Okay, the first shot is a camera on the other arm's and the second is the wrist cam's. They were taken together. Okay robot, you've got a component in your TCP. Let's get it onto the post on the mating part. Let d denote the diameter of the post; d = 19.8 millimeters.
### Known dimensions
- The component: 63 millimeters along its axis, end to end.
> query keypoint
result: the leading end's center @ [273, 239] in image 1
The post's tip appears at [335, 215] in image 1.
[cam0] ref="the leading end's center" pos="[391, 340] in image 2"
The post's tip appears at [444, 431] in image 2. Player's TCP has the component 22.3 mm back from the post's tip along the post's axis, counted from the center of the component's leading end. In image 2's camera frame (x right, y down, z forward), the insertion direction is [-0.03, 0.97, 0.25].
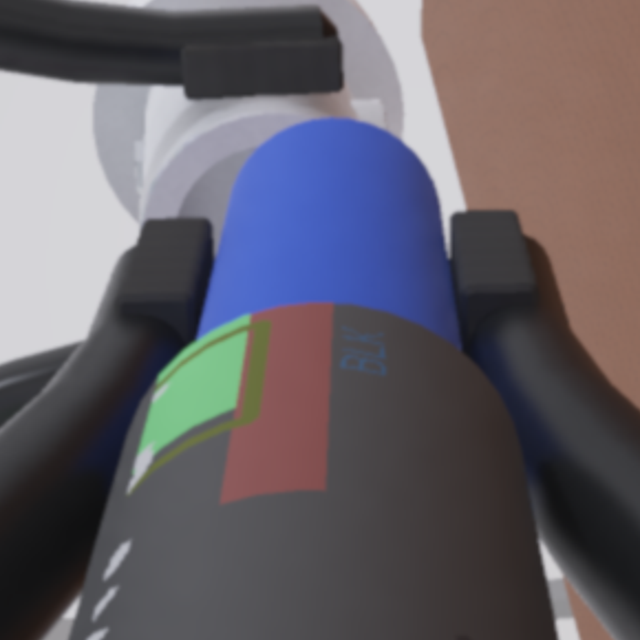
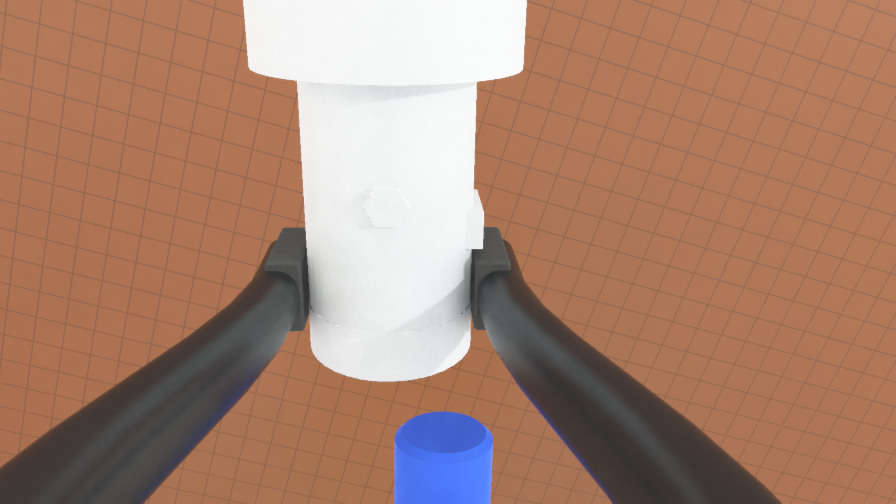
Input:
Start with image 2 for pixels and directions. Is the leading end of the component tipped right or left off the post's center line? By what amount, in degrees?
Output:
right, 1 degree
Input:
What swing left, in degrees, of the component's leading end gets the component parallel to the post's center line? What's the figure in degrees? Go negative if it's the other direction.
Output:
1
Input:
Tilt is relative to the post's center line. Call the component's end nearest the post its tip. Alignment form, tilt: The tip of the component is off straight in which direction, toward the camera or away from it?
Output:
The tip is off straight by 7° away from the camera.
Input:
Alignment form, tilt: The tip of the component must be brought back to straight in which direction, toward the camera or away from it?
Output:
The tip must be brought back 7° toward the camera.
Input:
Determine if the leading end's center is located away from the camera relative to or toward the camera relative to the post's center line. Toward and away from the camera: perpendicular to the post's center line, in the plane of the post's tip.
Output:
toward
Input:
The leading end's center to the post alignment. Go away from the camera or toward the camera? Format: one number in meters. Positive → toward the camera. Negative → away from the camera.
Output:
-0.0076
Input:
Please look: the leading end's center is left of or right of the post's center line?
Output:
left
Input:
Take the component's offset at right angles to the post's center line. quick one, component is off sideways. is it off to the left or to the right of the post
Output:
to the left
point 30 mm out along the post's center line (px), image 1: [339, 125]
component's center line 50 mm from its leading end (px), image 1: [250, 120]
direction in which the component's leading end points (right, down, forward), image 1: [0.14, 0.35, -0.93]
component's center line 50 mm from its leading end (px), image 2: [387, 59]
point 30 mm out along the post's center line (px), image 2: [448, 288]
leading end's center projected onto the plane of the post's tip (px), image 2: [390, 450]
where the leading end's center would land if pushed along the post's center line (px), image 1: [261, 321]
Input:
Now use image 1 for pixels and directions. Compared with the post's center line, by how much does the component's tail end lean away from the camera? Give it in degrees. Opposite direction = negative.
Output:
2
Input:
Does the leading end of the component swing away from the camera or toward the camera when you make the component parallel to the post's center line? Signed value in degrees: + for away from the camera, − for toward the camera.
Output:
2
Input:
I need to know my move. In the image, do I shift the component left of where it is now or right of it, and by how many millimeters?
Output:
Right of it, 5.9 mm
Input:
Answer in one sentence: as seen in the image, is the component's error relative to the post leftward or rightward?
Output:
Its error is leftward.
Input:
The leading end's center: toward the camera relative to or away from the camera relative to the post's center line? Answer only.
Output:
away
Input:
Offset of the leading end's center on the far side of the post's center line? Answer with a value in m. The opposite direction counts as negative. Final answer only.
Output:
0.0114
